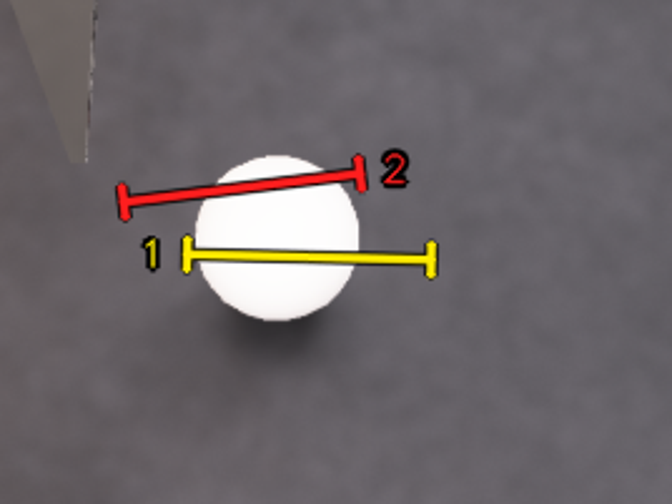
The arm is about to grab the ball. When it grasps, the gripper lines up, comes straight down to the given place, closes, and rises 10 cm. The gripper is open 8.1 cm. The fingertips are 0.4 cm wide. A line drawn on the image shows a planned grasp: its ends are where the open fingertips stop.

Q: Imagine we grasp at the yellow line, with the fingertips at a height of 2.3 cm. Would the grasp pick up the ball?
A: Yes
